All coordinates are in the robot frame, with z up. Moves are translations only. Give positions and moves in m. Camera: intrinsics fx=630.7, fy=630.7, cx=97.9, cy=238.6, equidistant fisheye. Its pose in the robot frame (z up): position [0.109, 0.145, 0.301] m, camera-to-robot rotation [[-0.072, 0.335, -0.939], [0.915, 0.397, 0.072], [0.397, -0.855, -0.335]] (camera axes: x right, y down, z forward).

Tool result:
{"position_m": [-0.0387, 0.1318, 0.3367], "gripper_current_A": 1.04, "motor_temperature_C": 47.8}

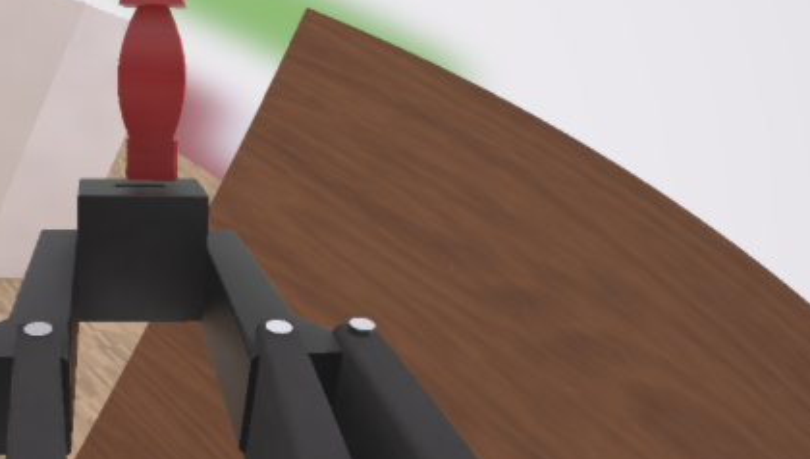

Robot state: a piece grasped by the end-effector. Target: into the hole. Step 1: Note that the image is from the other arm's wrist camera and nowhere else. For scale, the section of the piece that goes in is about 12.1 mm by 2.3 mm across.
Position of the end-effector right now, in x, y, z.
[-0.0387, 0.1318, 0.3367]
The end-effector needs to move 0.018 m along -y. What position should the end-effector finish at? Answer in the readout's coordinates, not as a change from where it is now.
[-0.0387, 0.1138, 0.3367]
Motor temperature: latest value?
47.8 C
